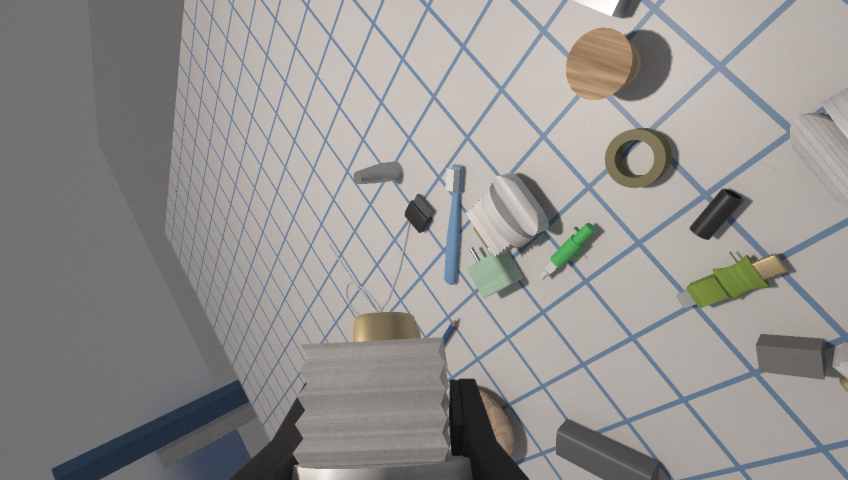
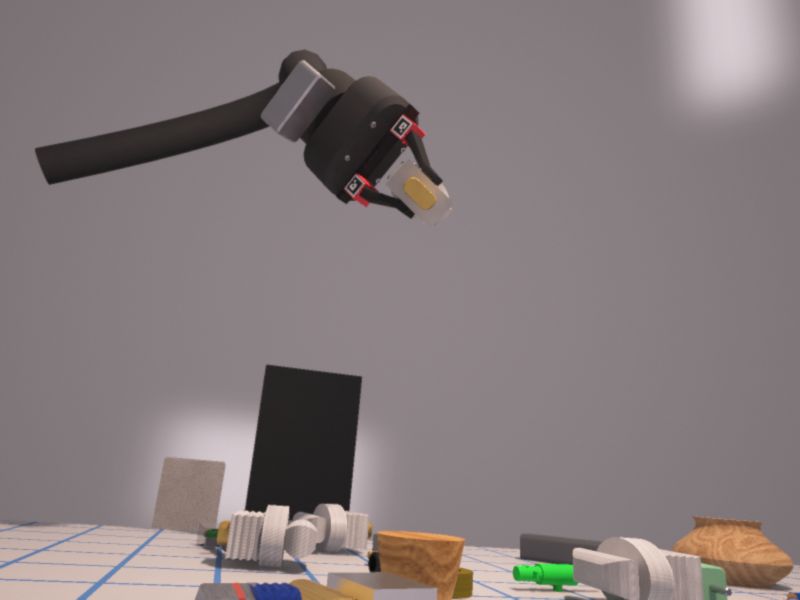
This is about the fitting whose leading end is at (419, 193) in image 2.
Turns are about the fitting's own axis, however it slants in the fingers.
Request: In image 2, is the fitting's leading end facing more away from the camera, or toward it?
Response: Toward
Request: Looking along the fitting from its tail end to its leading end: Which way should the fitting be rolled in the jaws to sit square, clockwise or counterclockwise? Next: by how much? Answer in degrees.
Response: Clockwise, 4.0°
